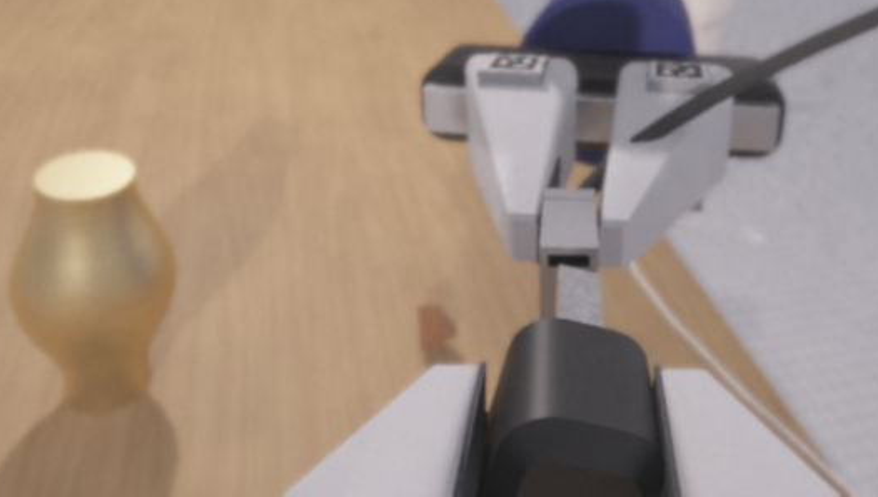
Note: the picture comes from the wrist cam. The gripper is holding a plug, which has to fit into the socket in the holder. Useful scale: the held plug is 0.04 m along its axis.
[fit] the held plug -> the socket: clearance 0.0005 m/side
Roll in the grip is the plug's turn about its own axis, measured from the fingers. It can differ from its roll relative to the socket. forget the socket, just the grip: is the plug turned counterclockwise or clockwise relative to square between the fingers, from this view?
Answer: clockwise
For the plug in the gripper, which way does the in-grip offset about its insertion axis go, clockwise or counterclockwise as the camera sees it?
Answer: clockwise
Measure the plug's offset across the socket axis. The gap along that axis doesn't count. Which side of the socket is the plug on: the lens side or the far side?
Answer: the lens side
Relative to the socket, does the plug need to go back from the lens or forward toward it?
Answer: Back from the lens, 6 mm.
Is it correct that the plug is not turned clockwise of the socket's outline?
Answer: No
